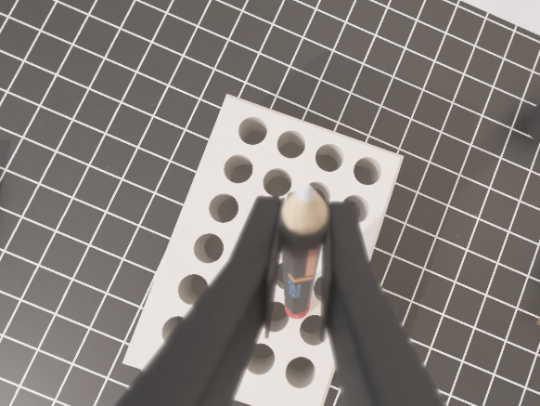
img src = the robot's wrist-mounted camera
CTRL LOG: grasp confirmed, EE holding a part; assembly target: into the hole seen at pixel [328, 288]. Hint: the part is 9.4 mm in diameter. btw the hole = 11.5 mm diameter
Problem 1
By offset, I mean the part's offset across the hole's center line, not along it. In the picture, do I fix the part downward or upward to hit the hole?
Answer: Fix it upward in the picture.

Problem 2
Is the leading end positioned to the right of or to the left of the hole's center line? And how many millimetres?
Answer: Left, 12.1 mm

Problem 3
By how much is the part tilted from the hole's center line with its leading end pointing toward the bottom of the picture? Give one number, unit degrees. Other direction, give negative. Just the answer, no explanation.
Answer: 13.8

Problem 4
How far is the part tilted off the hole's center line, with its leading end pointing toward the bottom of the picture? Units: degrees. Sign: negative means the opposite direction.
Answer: 13.8

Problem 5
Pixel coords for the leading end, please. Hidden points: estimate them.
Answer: (297, 307)

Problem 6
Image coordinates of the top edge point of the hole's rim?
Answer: (328, 273)

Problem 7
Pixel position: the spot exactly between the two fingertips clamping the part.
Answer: (303, 225)

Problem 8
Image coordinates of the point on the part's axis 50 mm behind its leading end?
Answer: (298, 285)

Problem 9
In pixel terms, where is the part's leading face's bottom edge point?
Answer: (297, 316)

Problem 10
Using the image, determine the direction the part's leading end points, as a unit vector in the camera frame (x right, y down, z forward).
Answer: [-0.09, 0.38, 0.92]

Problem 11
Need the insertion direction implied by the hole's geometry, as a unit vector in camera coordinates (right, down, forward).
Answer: [-0.10, 0.15, 0.98]

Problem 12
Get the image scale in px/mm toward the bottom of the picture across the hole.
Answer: 2.6

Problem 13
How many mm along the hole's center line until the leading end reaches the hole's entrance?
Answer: Can't tell exactly when looking along the axis: about 0 to 16 mm. A side view would settle it.

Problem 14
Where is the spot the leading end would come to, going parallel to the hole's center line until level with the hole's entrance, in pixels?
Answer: (297, 306)

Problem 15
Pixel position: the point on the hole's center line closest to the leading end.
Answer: (328, 289)
